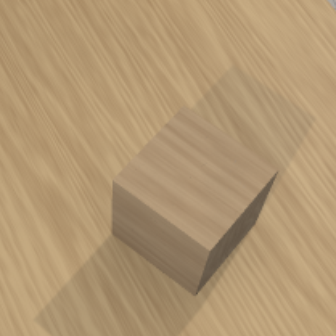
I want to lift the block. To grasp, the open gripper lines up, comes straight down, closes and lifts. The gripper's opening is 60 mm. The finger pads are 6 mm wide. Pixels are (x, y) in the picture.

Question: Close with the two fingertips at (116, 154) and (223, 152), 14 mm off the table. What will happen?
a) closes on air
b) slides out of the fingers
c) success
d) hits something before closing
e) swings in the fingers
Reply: b
